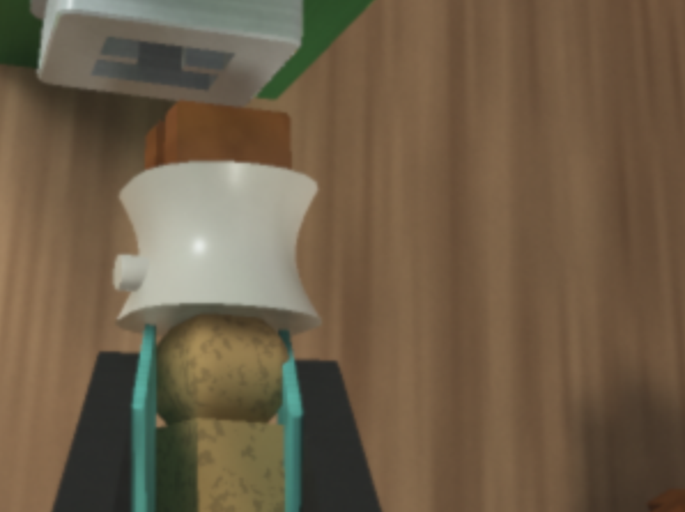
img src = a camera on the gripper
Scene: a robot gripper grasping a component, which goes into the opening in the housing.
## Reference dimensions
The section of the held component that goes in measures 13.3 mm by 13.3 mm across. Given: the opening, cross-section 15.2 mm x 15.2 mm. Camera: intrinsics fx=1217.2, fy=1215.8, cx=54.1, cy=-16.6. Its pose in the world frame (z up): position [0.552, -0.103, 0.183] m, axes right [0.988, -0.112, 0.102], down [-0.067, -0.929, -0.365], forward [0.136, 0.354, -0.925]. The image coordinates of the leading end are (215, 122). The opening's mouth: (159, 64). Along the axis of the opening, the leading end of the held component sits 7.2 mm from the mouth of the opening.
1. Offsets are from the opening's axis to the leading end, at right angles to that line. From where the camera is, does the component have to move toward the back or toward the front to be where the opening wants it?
back

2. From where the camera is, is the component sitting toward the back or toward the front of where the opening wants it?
front

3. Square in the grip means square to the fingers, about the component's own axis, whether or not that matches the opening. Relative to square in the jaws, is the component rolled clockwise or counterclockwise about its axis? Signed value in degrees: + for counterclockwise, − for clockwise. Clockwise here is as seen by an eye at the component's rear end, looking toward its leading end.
-18

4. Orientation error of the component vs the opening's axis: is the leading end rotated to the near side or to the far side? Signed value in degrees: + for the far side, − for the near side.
+2

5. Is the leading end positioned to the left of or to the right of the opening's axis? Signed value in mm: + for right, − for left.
+7.1

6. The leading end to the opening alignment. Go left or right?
left

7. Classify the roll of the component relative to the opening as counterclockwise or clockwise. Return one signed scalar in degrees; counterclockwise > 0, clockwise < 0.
-5

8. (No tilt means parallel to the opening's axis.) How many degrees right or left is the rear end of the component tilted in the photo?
3° right.

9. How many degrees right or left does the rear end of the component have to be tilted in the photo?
3° left.

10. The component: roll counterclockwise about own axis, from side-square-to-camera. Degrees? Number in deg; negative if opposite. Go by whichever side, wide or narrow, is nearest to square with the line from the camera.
-18

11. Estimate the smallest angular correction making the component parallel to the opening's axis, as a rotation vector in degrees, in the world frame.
[2, -1, -3]

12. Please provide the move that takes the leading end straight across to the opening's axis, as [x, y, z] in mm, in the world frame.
[-6.5, 1.4, -3.0]

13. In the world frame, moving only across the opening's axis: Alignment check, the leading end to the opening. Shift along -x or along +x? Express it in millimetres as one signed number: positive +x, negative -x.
-6.5

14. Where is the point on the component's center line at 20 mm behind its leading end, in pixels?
(215, 294)

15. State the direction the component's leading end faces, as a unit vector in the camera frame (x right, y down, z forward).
[0.05, -0.91, 0.41]

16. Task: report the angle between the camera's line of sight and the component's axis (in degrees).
72

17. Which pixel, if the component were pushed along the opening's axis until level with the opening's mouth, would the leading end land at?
(218, 64)

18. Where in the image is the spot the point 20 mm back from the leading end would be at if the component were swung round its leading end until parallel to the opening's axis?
(205, 295)
